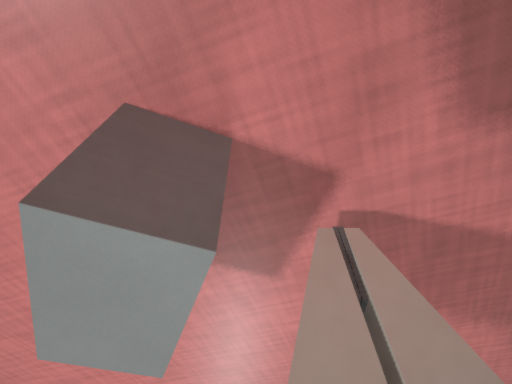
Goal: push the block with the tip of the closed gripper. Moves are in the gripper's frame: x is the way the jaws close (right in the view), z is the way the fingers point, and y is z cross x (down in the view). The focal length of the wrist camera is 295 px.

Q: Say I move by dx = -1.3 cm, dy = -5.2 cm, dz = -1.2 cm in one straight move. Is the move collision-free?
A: Yes

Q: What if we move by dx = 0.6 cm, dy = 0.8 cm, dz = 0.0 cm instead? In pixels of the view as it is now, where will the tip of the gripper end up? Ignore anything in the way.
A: (347, 258)

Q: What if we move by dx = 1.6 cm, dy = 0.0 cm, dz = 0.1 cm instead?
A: (381, 239)

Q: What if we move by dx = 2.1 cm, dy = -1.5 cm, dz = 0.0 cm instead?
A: (411, 207)

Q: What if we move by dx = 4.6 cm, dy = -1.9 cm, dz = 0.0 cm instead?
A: (501, 196)
